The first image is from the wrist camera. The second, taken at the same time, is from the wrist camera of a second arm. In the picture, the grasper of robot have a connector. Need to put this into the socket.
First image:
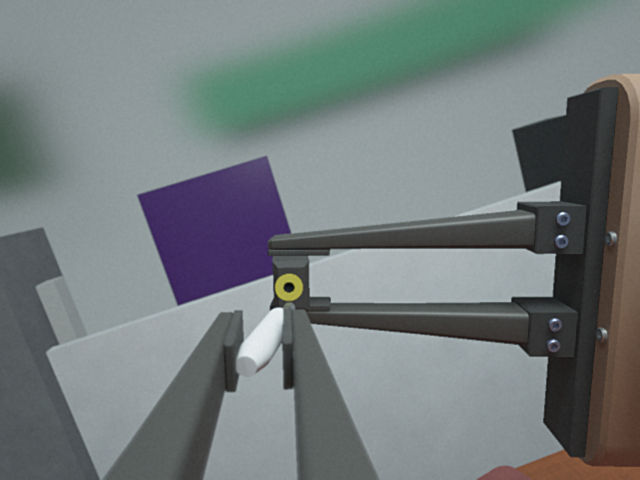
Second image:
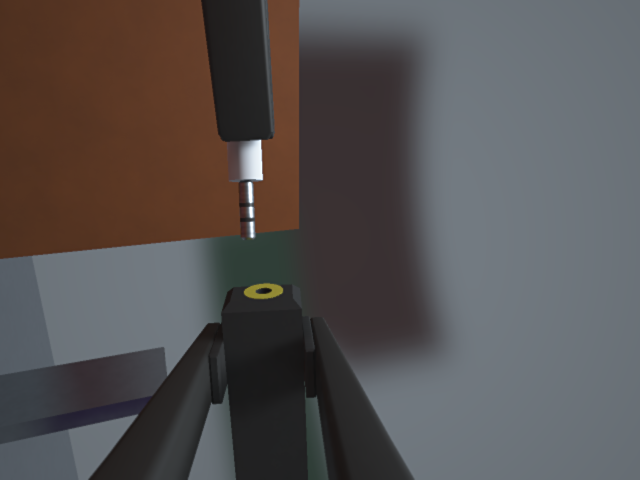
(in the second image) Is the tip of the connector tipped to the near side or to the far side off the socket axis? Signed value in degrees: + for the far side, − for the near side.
-13.5

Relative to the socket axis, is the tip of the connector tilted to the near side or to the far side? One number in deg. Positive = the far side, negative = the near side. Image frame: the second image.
-13.5

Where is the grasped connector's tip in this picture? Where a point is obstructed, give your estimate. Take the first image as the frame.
(290, 307)

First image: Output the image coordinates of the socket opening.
(289, 287)

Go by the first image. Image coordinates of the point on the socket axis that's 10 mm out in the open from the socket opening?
(289, 295)

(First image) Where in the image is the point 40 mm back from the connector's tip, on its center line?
(252, 357)

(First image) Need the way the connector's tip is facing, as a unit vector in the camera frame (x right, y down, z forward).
[0.16, -0.16, 0.97]

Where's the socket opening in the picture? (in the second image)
(263, 291)

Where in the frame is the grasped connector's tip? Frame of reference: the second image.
(248, 239)

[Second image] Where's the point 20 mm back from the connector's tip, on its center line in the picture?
(244, 155)

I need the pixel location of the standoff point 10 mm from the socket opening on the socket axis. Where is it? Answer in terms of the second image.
(261, 252)

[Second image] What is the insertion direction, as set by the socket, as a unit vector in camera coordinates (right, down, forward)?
[0.02, 0.96, 0.28]

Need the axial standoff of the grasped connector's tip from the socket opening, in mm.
13 mm

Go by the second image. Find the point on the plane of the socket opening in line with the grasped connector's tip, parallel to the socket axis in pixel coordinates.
(251, 291)

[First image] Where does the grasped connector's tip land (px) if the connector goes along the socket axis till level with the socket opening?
(289, 295)
